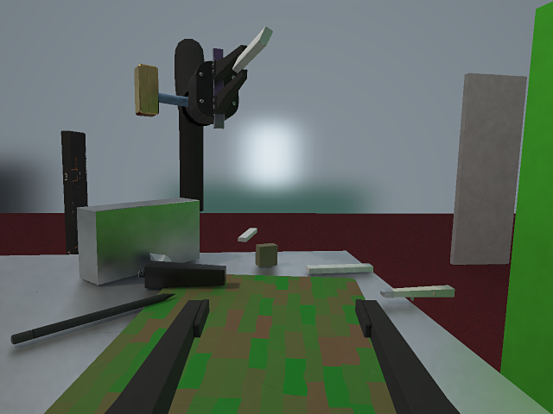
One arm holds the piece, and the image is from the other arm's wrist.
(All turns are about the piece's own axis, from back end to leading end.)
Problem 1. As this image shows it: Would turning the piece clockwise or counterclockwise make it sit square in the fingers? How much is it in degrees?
counterclockwise, 26 deg
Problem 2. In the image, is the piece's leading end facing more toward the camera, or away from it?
toward
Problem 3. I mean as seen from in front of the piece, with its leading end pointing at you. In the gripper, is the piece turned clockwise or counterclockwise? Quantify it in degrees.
clockwise, 26 deg
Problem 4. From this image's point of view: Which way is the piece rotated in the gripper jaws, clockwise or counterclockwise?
clockwise
